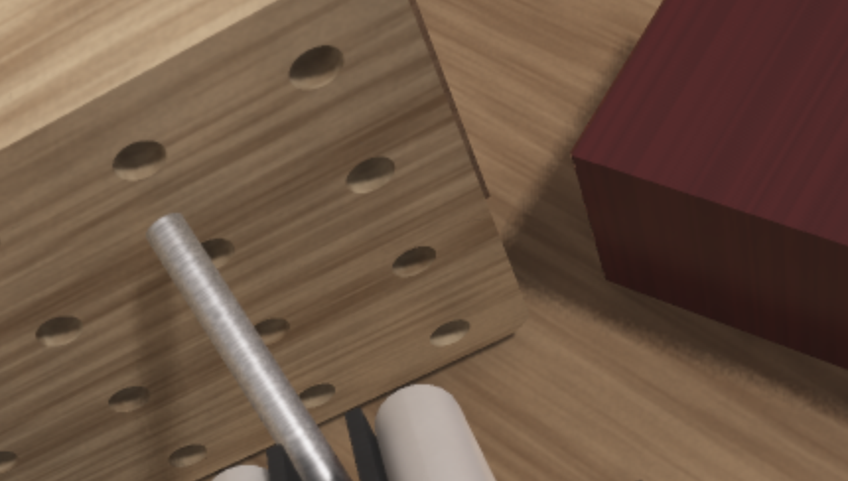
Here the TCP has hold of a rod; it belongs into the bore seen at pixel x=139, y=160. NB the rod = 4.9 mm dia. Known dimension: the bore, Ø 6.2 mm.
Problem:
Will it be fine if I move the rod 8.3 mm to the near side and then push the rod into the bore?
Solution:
Not yet. Tilt the rod's rear end 12° left and 14° to the near side, pivoting on its leading end. Then make that move, and guide it straight in.
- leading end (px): (163, 226)
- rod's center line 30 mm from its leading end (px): (300, 440)
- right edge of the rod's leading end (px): (182, 215)
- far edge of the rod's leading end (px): (165, 234)
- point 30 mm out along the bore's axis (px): (216, 378)
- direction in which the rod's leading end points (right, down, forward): [-0.50, -0.83, 0.25]
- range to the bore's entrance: 16.3 cm
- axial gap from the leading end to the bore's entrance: 3.3 mm
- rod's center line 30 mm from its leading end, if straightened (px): (239, 442)
